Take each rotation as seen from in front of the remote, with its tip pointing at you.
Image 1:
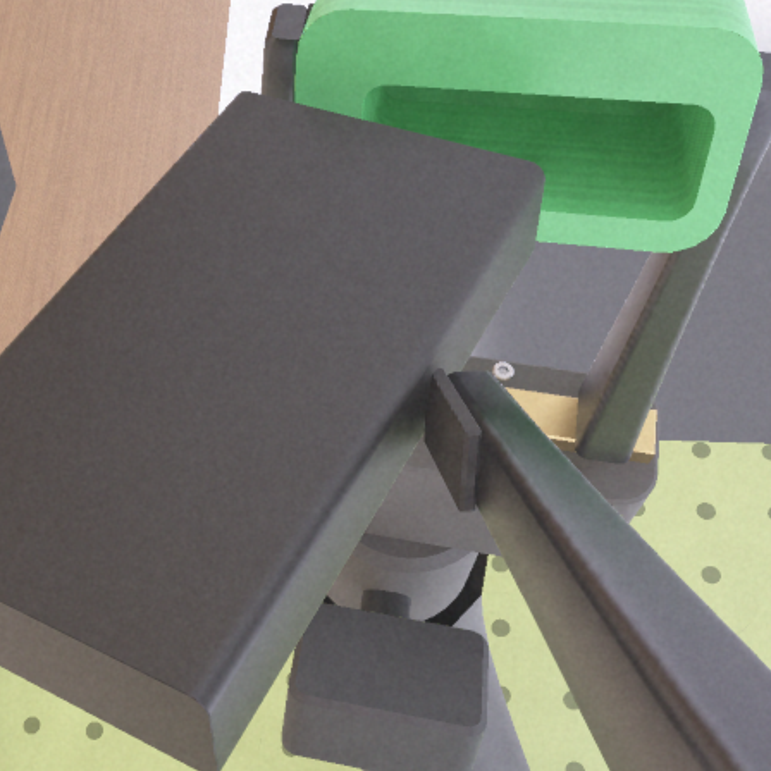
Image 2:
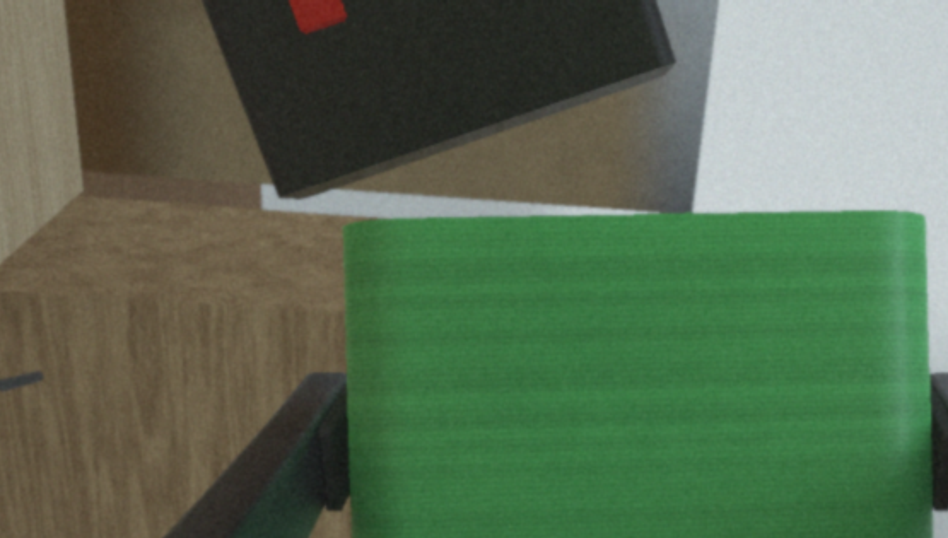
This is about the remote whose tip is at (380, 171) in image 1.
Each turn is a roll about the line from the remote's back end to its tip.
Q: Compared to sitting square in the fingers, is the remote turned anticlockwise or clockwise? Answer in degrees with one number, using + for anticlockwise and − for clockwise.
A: -5
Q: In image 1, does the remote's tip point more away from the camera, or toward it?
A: Away
